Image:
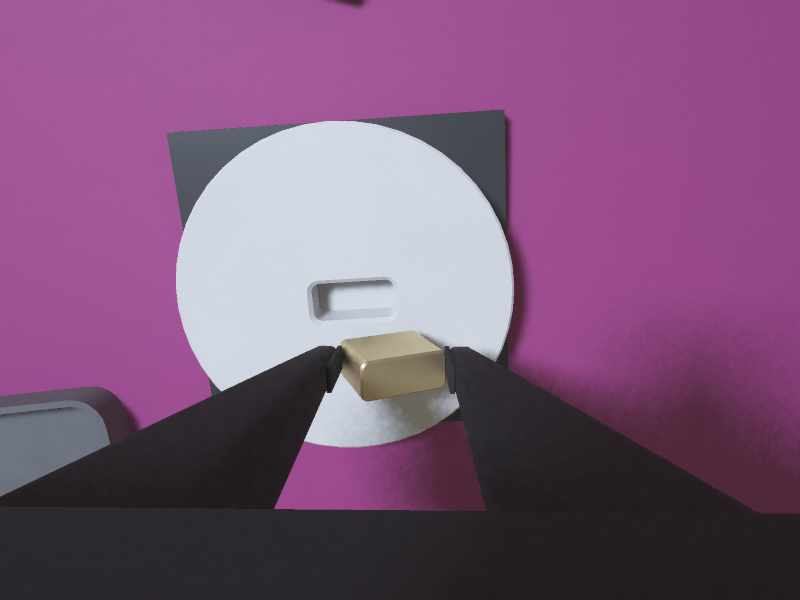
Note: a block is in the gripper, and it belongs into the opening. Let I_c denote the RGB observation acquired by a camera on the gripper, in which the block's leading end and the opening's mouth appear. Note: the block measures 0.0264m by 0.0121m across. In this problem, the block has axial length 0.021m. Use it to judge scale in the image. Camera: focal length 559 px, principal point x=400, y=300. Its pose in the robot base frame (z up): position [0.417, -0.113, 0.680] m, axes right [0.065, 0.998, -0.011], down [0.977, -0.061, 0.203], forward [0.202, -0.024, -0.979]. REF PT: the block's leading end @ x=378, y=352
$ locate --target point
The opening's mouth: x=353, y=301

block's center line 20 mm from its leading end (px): x=403, y=374
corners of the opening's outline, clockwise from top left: x=310, y=285, x=393, y=280, x=395, y=317, x=314, y=322
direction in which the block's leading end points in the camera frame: [-0.39, -0.24, 0.89]
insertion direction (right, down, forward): [0.01, -0.27, 0.96]
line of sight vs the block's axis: 28.5 degrees
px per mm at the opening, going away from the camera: 2.9
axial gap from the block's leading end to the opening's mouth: 11 mm
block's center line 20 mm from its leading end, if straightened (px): x=375, y=378
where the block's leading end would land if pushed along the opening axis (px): x=380, y=339
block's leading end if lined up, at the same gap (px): x=350, y=311
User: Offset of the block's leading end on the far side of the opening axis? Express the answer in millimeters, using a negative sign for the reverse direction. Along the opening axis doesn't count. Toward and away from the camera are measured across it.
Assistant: 11
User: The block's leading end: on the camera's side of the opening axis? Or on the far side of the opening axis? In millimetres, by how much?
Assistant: far side, 11 mm
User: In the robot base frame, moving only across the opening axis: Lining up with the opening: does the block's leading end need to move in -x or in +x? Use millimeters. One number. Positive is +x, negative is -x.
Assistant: -14
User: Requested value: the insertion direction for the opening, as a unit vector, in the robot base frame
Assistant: [-0.07, 0.00, -1.00]
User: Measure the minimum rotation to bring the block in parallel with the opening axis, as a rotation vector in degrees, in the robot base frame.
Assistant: [23, -1, -2]
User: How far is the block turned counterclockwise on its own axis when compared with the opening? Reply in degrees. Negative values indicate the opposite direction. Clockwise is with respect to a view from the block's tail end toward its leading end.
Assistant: -3.7
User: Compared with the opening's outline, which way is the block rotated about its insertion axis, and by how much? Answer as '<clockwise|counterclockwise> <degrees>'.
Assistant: clockwise 3.7
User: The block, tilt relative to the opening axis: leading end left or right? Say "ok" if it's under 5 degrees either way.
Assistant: left
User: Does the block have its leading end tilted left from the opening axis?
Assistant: yes
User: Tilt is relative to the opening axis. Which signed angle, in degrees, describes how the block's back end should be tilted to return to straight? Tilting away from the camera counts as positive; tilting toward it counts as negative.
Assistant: +5.9°
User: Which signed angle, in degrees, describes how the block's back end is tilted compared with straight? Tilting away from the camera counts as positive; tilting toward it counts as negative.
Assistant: -5.9°
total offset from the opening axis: 16 mm
